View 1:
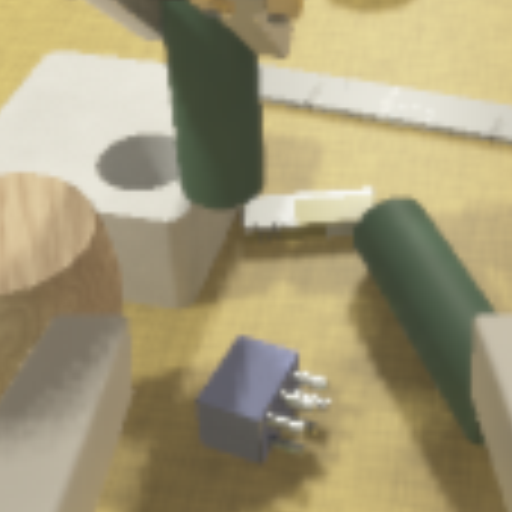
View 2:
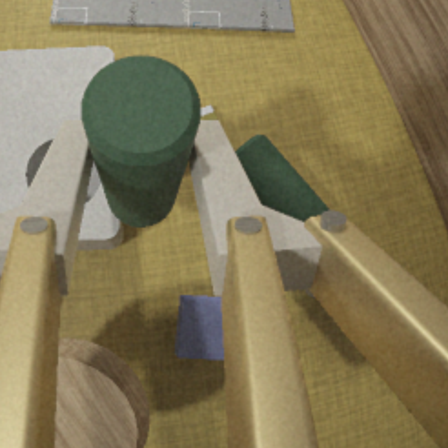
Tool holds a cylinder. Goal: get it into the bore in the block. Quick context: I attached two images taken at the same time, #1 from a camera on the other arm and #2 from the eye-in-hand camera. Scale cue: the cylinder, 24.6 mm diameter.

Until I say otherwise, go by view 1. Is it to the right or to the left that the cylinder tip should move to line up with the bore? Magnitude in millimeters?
left, 22.2 mm
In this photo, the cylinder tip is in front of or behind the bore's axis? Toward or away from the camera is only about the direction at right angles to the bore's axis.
in front
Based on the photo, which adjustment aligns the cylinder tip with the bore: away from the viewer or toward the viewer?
away
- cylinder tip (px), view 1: (223, 187)
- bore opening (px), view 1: (144, 161)
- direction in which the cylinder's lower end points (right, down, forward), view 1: [0.03, 0.80, 0.60]
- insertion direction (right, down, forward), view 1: [0.03, 0.80, 0.60]
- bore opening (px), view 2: (63, 173)
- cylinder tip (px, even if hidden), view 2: (141, 194)
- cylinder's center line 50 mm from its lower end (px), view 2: (141, 152)
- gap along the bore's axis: 2.3 mm
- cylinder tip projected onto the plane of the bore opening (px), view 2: (141, 196)
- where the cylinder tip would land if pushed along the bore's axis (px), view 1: (224, 194)
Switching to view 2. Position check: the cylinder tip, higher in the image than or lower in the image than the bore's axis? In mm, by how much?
lower, 8.5 mm
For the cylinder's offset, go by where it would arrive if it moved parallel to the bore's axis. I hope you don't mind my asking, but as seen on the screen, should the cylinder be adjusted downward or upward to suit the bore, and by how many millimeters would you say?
Upward, 8.5 mm
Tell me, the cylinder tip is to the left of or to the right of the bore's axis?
right
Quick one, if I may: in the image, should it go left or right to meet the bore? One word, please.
left
